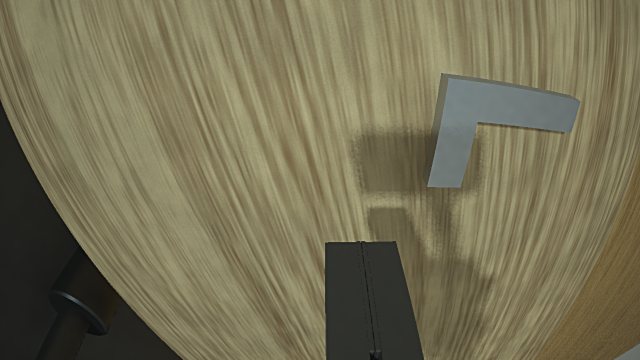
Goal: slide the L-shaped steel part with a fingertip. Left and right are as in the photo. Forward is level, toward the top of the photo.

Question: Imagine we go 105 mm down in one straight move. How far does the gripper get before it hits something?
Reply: About 88 mm
